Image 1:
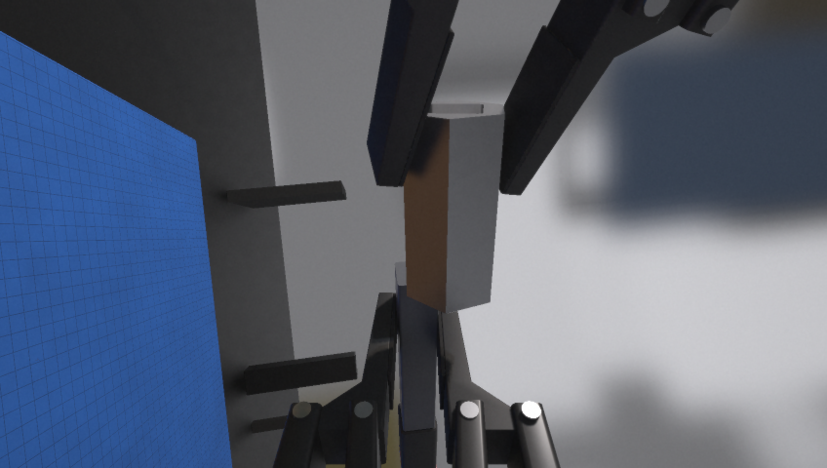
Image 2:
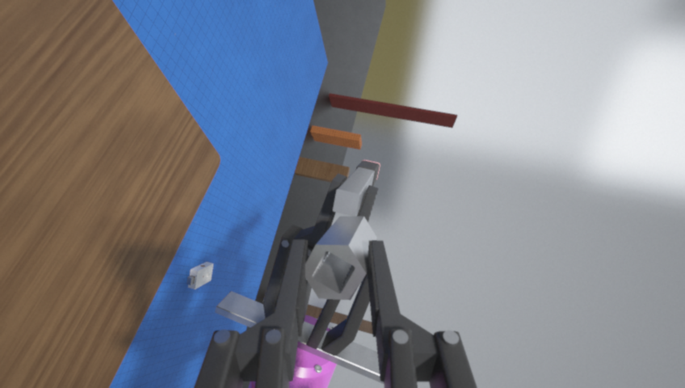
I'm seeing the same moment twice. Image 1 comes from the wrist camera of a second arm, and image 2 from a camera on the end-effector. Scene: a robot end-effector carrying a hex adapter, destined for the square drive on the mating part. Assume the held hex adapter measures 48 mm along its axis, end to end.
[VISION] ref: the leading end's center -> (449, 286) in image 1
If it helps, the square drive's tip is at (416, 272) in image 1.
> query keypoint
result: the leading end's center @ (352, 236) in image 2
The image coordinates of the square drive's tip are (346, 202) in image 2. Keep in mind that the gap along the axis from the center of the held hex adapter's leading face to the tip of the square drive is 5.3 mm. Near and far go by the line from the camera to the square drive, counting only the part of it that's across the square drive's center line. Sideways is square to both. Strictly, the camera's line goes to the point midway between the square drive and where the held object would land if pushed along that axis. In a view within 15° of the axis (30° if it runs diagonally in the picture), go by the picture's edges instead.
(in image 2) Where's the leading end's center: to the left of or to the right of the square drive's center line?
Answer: right

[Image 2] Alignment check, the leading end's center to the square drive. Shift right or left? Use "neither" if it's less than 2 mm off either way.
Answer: left

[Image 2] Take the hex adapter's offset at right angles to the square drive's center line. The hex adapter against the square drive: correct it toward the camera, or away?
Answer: toward the camera

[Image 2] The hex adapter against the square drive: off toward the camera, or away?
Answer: away

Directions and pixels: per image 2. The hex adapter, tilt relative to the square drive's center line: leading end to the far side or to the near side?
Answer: far side

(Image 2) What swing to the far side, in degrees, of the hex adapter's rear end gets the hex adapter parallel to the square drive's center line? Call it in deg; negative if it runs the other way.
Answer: 4

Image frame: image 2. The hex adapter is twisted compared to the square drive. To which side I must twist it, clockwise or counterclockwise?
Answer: Counterclockwise

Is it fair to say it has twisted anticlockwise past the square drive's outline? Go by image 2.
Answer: No

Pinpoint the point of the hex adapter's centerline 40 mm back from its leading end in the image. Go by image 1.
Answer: (453, 144)

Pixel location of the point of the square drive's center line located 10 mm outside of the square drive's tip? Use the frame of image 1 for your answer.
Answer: (415, 245)

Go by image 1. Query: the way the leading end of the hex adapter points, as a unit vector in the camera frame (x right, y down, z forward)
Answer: [0.01, 0.90, 0.44]

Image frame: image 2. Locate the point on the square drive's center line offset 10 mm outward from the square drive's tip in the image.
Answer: (342, 208)

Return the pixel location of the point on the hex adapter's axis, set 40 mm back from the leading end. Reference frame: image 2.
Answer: (337, 264)

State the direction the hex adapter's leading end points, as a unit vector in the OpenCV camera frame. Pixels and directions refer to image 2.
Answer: [0.18, -0.17, 0.97]

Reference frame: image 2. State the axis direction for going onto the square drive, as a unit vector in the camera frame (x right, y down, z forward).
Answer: [0.19, -0.24, 0.95]

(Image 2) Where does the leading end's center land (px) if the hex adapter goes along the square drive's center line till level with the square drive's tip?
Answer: (354, 233)

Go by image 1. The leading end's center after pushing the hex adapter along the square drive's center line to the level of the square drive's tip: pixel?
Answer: (449, 301)

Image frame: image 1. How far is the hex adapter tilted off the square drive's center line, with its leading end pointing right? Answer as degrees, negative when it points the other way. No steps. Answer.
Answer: 1

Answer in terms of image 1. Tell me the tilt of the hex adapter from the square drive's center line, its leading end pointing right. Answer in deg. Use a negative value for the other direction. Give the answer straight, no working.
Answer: 1
